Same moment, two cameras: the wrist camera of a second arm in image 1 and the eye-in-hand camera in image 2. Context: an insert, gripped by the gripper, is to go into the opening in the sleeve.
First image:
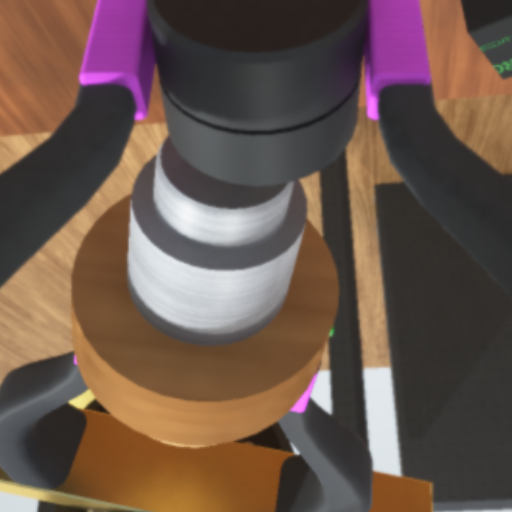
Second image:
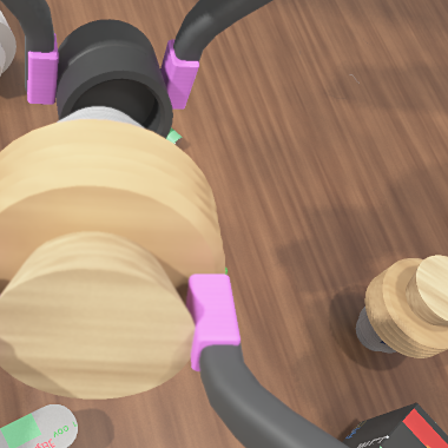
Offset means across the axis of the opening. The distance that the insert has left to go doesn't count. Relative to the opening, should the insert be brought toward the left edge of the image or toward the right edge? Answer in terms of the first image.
It should be brought toward the right edge.
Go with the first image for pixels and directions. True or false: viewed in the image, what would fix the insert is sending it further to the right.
True
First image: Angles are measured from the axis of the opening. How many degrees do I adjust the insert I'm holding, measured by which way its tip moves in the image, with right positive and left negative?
-9.9°
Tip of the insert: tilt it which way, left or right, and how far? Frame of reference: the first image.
9.9° to the left
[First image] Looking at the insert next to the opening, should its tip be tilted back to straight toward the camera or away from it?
Its tip should be tilted back toward the camera.
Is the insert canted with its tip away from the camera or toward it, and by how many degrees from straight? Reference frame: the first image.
Tip away from the camera, 4.7°
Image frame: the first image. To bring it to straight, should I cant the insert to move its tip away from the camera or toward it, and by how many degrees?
Tip toward the camera, 4.7°
